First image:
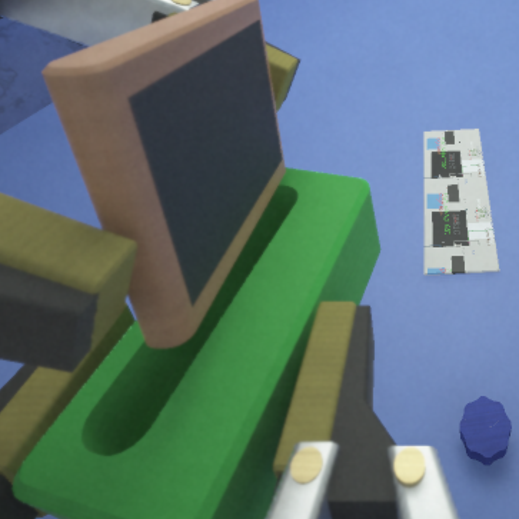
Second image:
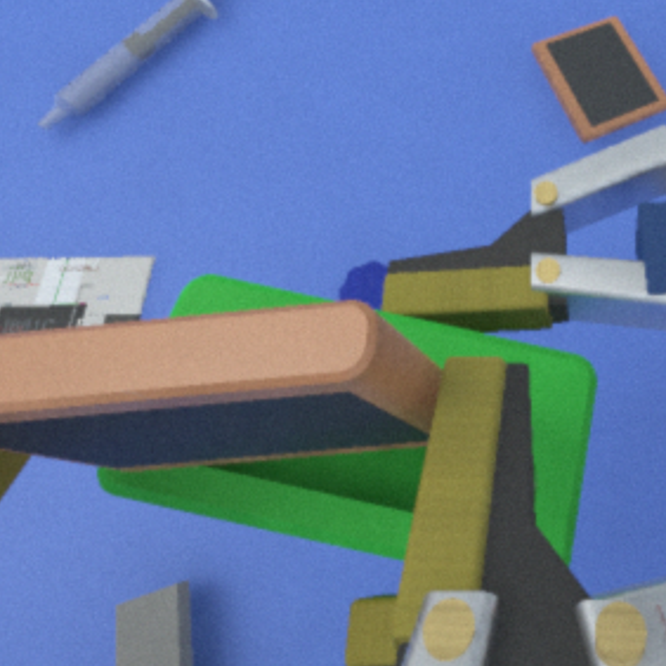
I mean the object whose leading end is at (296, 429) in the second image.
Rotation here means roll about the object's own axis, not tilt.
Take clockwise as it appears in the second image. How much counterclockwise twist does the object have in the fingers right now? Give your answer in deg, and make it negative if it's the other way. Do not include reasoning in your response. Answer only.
+4.5

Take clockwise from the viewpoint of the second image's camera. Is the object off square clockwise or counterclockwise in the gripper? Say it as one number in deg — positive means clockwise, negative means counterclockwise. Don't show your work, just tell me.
-4.5

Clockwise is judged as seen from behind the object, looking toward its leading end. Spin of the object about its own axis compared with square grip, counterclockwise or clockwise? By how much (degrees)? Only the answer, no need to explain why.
Counterclockwise, 4.5°

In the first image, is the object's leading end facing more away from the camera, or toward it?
Away

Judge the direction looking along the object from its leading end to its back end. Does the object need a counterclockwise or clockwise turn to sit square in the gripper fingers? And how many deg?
Counterclockwise, 4.5°
